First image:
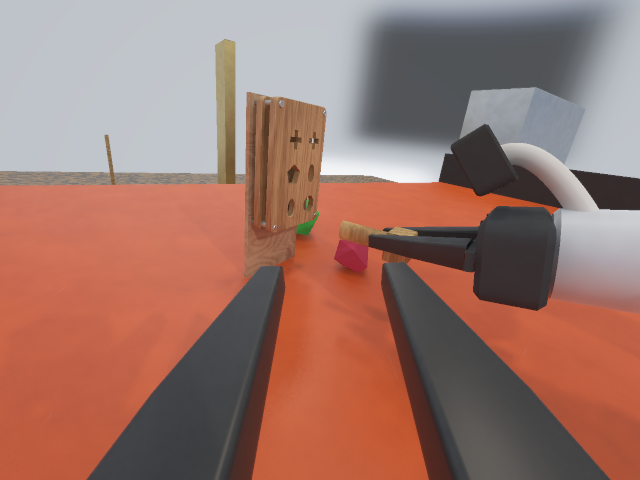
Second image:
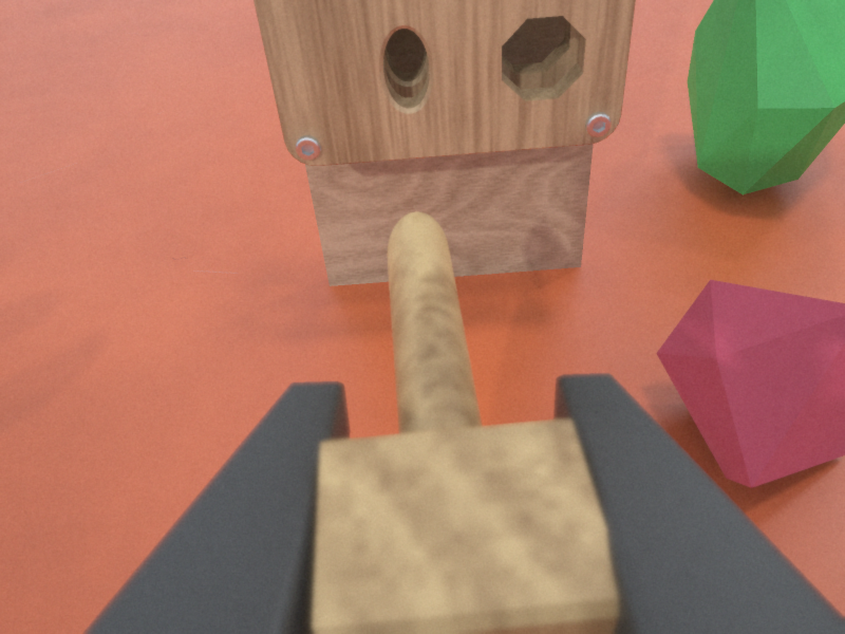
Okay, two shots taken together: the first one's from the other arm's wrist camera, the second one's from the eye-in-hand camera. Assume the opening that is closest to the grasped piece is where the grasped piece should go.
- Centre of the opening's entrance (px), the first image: [291, 207]
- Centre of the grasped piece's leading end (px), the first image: [341, 229]
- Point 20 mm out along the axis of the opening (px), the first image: [307, 212]
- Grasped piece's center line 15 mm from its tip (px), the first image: [356, 233]
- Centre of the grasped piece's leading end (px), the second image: [418, 259]
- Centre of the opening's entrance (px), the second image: [406, 71]
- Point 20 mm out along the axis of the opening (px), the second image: [408, 109]
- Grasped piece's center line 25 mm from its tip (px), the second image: [432, 369]
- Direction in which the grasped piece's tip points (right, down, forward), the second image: [-0.08, -0.65, 0.76]
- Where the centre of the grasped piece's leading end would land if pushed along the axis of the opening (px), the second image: [411, 103]
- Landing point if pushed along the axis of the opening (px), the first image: [291, 214]
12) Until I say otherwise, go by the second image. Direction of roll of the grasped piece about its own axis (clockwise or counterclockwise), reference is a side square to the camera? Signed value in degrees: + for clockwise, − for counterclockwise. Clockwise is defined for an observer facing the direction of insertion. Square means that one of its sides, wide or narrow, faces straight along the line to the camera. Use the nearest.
+3
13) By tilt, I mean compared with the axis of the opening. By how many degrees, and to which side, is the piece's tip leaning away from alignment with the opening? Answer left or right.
3 degrees, left
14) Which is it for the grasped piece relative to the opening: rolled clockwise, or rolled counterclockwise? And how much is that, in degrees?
1 degree clockwise
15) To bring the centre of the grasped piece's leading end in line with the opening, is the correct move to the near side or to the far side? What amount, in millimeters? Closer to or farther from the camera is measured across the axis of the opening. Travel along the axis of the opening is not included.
7.3 mm to the near side
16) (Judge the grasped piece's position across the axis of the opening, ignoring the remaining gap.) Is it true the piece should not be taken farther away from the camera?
Yes
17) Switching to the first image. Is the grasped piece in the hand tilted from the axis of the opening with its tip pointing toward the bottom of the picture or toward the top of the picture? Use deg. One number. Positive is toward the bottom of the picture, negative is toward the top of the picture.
+1
